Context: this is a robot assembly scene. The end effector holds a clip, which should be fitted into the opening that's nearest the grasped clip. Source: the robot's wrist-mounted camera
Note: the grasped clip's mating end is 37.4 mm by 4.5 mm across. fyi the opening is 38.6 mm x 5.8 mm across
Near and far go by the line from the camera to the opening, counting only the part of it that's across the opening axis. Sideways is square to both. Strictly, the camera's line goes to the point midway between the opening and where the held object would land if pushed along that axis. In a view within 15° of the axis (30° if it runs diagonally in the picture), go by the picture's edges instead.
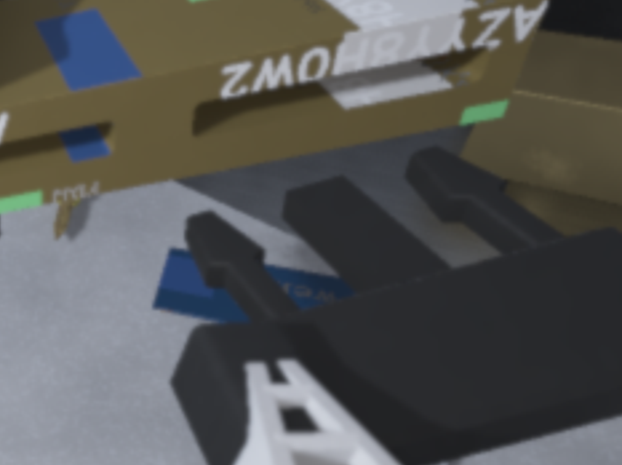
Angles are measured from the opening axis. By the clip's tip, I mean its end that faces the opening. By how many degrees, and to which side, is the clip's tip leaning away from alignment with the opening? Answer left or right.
5 degrees, left
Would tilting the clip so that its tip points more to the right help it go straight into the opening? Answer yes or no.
yes
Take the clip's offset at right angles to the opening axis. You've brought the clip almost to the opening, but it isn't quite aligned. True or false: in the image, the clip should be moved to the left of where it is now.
False
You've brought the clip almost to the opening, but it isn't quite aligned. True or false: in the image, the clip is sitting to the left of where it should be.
True
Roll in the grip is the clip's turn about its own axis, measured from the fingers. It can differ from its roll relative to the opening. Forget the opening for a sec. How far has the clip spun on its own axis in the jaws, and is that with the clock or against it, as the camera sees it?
13 degrees against the clock
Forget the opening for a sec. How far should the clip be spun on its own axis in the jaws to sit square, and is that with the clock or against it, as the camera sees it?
13 degrees with the clock
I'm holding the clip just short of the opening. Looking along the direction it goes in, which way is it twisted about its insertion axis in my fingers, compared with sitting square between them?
Counterclockwise
